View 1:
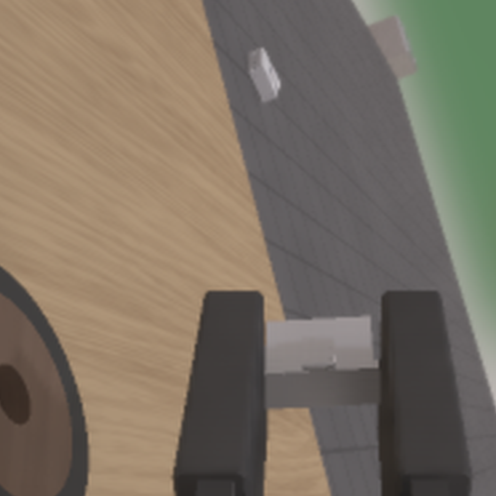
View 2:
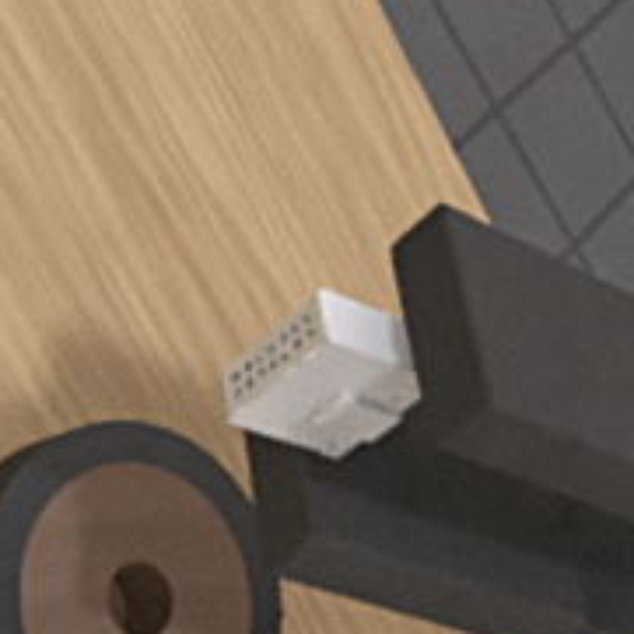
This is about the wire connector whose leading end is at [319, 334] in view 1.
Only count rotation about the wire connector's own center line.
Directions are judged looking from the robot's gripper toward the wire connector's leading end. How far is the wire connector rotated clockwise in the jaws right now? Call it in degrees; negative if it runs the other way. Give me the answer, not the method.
-3.3
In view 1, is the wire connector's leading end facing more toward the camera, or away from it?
away
